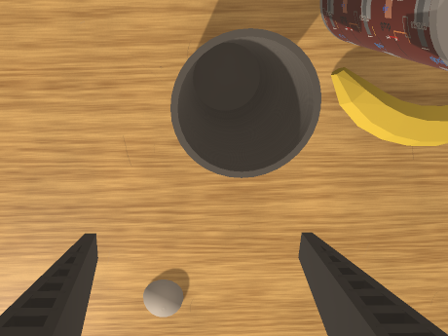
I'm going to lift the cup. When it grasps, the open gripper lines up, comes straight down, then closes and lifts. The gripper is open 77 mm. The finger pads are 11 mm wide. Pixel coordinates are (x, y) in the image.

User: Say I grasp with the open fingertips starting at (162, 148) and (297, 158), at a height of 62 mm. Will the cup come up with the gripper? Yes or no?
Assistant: No
